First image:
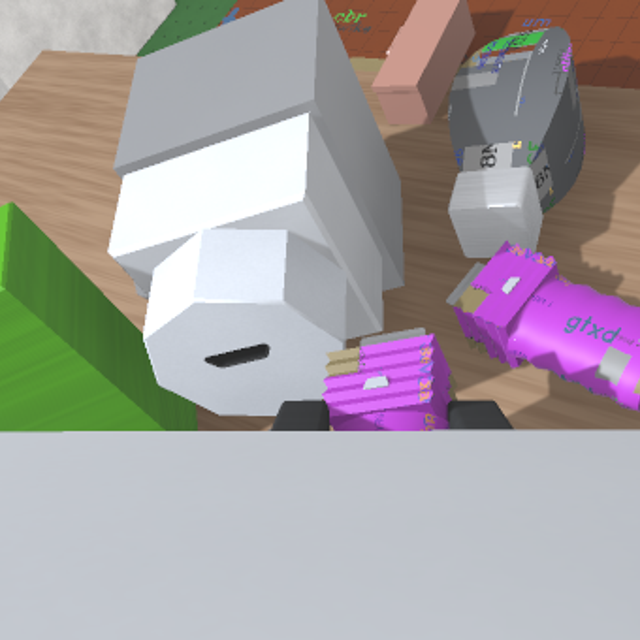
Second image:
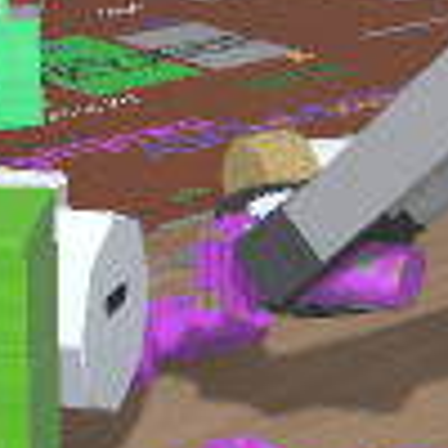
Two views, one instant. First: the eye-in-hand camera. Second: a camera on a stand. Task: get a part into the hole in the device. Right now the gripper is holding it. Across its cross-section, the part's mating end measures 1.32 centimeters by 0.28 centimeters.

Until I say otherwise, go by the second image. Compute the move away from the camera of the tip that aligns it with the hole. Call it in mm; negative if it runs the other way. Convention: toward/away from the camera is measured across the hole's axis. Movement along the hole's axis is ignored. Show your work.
The second image: tip at (181, 257), hole at (116, 299)
The first image: tip at (394, 336), hole at (239, 356)
Let g be the gap along the axis, d the offset away from the second image's camera, and s the offset downward in the second image
s ≈ -10.5 mm
In the second image it looks 13.5 mm out along the axis: 0.95 g + 0.32 d = 13.5
In the first image it looks 29.7 mm across the axis (right is positive): 0.98 d + 0.2 s = 29.7
Solving: g = 3.3 mm, d = 32.4 mm
Answer: -32.4
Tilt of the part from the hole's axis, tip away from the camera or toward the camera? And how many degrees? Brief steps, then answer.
If it were straight, the part would be seen about 73° from end-on
It's seen about 69° from end-on
Its rear end leans 73 - 69 = 4° toward the camera, so its tip points away from the camera
Answer: away, 4 deg
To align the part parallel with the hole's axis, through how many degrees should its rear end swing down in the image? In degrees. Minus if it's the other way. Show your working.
Tip at (181, 257)
50 mm back along its center line: (394, 278)
If it were straight, that would be at (397, 277)
The difference has a component of 0.8 px down in the image
At about 4.58 px/mm, that's 0.8 / 4.58 = 0.2 mm
Its rear end leans asin(0.2 / 50) = 0° that way
Answer: 0
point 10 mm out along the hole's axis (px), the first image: (235, 396)
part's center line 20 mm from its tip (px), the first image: (390, 423)
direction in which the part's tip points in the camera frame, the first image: [0.07, -0.87, 0.49]
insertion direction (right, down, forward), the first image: [0.01, -0.87, 0.49]
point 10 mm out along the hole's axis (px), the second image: (160, 304)
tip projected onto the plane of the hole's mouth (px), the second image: (166, 256)
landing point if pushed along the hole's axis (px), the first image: (394, 323)
